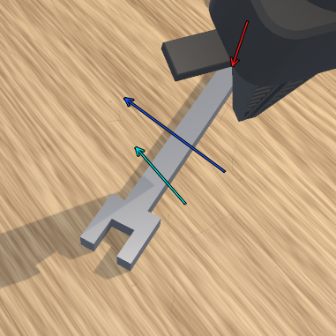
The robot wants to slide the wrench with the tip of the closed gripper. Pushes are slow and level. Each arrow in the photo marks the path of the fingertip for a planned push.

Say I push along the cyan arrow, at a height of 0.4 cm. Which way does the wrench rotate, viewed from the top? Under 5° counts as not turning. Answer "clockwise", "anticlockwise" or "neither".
clockwise
